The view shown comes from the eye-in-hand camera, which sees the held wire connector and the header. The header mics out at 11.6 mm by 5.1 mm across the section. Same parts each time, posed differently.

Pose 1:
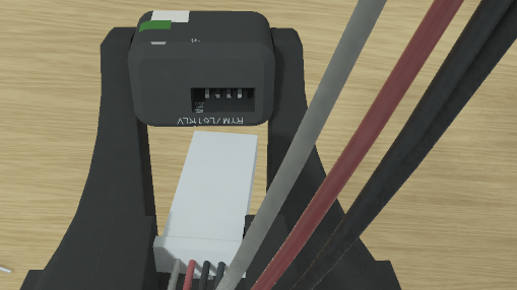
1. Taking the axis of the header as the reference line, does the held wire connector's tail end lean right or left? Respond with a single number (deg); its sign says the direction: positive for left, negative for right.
7

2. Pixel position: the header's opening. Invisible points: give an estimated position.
(223, 100)

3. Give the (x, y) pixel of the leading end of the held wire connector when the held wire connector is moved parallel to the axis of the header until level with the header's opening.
(226, 119)

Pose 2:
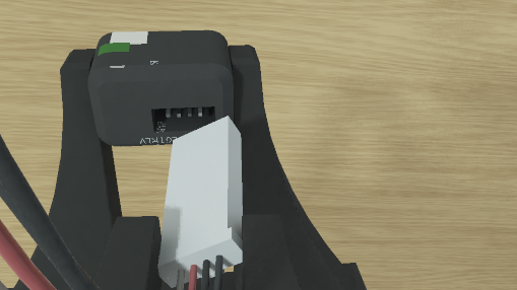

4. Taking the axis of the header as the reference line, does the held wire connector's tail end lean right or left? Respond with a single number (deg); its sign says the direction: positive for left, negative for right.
4

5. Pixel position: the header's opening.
(184, 119)

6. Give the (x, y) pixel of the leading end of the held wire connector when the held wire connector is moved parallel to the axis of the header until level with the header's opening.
(205, 111)

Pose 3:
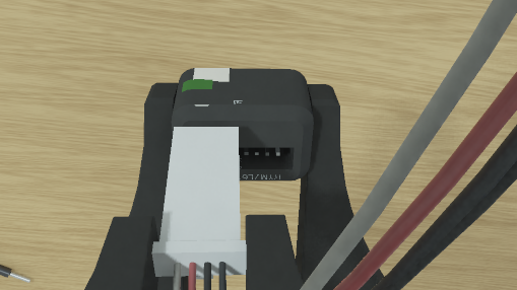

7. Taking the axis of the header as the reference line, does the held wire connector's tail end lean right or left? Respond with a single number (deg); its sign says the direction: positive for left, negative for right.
-1

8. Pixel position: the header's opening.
(262, 158)

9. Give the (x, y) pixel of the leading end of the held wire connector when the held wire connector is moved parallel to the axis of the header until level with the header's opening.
(207, 127)

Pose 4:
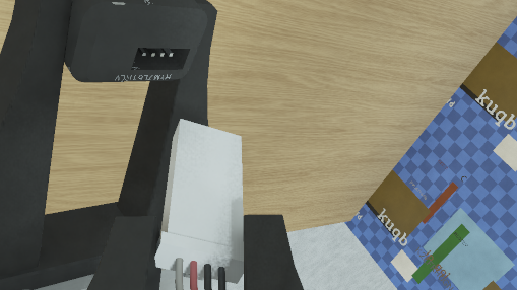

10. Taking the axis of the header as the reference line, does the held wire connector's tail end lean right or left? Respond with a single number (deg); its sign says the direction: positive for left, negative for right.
23

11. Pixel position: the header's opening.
(161, 59)

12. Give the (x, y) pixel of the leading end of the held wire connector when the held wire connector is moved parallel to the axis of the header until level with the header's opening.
(151, 60)

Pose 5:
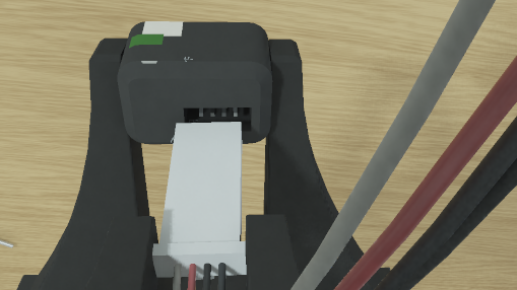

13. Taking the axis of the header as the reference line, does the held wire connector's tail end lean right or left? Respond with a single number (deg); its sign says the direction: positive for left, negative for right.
1

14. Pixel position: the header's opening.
(218, 119)

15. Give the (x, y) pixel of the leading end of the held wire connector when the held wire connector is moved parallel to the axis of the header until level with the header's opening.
(210, 126)

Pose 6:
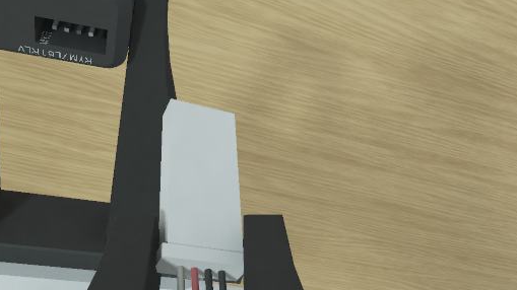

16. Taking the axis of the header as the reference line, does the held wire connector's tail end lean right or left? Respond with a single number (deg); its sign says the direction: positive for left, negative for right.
-4

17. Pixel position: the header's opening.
(71, 36)

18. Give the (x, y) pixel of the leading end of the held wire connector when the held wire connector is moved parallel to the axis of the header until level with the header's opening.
(200, 70)
